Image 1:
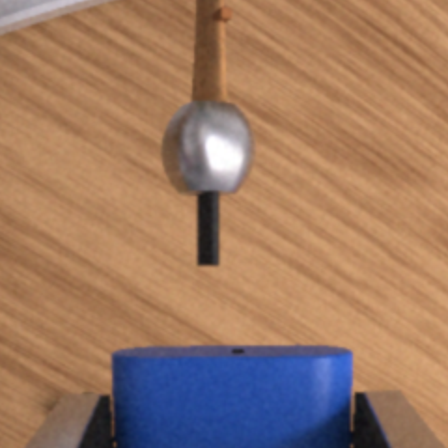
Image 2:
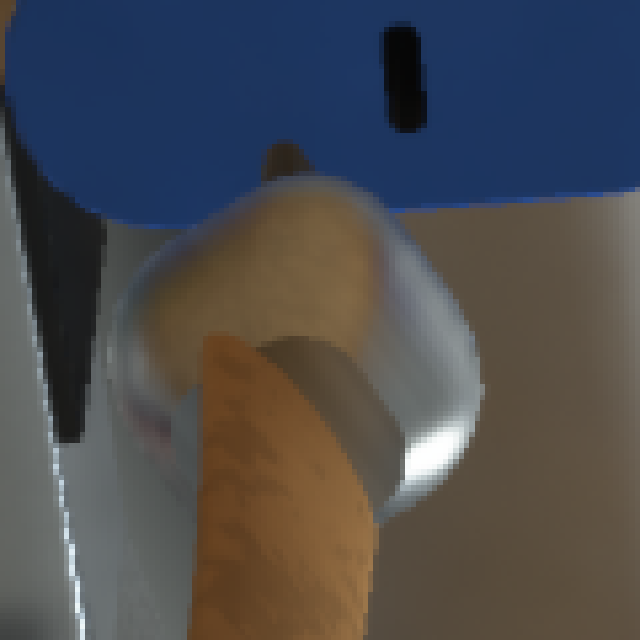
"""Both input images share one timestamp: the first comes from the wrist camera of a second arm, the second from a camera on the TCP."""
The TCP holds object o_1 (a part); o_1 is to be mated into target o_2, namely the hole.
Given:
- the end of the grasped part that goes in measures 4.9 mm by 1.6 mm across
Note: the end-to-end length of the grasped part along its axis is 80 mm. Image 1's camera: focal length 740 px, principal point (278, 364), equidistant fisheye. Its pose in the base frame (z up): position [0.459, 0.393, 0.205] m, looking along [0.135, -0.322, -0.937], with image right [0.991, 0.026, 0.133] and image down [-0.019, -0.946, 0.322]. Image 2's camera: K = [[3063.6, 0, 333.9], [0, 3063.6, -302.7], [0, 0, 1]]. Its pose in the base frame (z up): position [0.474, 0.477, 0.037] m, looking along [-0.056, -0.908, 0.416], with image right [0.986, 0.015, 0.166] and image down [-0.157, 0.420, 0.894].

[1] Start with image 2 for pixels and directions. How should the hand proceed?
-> Roll the part 27.9° clockwise, as seen from its tail end. Shift the part 4 mm right and 1 mm to the near side. Then guide it straight in.
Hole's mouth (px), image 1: (237, 351)
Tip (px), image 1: (208, 266)
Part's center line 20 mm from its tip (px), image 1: (208, 121)
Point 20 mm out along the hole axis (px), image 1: (237, 205)
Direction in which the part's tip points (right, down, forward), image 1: [0.00, 0.99, 0.13]
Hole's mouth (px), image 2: (404, 78)
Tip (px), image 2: (307, 189)
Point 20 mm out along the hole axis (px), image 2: (405, 265)
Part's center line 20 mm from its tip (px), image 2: (291, 417)
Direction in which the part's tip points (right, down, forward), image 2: [0.02, -0.23, 0.97]
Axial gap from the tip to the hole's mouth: 12 mm
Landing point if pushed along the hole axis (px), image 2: (314, 87)
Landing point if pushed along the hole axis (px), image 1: (208, 351)
